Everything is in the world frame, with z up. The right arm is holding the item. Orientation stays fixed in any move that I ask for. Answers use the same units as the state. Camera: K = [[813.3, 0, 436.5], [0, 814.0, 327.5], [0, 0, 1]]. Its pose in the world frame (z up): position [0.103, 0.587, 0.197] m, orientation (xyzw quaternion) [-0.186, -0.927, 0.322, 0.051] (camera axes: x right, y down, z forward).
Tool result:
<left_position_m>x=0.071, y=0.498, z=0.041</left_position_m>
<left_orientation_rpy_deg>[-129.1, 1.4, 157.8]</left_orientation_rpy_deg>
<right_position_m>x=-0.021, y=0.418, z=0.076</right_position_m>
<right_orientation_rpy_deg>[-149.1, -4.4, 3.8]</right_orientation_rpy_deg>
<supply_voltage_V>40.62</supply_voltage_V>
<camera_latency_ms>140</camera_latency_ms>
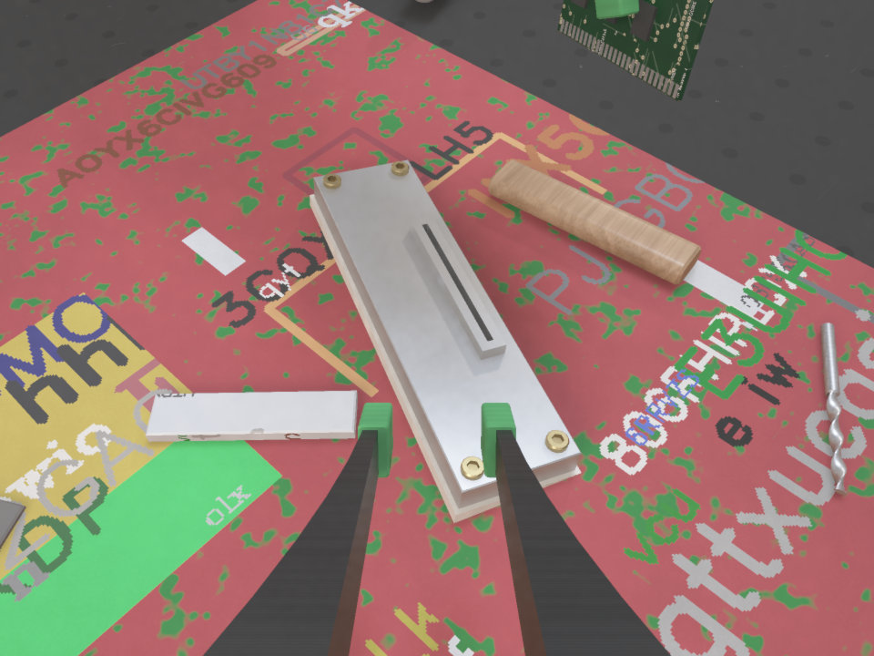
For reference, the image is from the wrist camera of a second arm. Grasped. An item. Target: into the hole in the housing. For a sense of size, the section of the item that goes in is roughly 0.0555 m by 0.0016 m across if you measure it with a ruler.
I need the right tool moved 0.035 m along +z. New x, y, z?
x=-0.021, y=0.418, z=0.111
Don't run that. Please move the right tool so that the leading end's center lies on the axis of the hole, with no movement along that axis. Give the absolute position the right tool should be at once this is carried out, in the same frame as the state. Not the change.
x=0.020, y=0.420, z=0.081
